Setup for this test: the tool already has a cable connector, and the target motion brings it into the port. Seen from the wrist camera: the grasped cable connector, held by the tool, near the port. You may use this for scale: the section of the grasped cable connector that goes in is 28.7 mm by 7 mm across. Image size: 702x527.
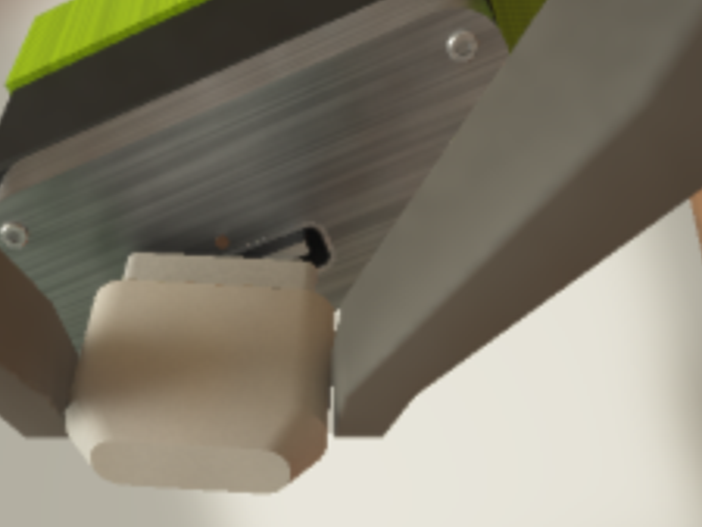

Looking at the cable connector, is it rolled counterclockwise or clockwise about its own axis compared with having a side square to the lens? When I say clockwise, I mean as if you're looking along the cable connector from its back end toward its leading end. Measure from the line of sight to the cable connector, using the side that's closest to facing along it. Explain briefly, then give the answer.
Across its leading end, its midline runs from [129, 268] to [316, 278]
Square to the camera, that would run from [129, 256] to [314, 290]
So it's rolled about 10° counterclockwise
Final answer: counterclockwise

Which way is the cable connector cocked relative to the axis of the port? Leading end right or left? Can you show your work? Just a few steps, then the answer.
Leading end at [222, 273]
30 mm back along its center line: [198, 419]
If it were straight, that would be at [217, 391]
The difference has a component of 18.9 px left
At about 7.47 px/mm, that's 18.9 / 7.47 = 2.5 mm
Its back end leans asin(2.5 / 30) = 5° that way, so its leading end points right
Final answer: right

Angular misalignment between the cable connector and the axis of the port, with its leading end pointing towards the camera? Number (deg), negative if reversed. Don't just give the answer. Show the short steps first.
Leading end at [222, 273]
30 mm back along its center line: [198, 419]
If it were straight, that would be at [217, 391]
The difference has a component of 31.7 px away from the camera
At about 5.96 px/mm, that's 31.7 / 5.96 = 5.3 mm
Its back end leans asin(5.3 / 30) = 10° that way, so its leading end points towards the camera
Final answer: 10

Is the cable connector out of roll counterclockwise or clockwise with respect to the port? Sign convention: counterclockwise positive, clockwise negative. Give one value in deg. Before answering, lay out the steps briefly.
Across its leading end, its midline runs from [129, 268] to [316, 278]
Matched to the port, that would run from [140, 297] to [309, 248]
So it's rolled about 23° clockwise
Final answer: -23

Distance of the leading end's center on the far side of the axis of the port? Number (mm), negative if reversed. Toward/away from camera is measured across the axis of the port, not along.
-2.2

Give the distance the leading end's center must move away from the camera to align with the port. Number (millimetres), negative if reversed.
2.2

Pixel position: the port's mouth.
[239, 275]

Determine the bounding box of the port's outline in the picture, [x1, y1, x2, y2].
[150, 227, 330, 320]

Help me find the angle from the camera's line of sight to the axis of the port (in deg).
30

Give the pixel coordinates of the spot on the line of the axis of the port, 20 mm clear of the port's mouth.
[237, 348]

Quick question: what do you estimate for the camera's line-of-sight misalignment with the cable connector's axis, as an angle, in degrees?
41

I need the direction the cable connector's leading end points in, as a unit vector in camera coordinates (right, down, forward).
[0.08, -0.80, 0.60]

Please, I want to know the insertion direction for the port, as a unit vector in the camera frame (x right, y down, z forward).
[-0.01, -0.68, 0.73]

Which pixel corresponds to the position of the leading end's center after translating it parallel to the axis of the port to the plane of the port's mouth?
[223, 262]

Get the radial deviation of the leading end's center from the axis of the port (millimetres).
3.5
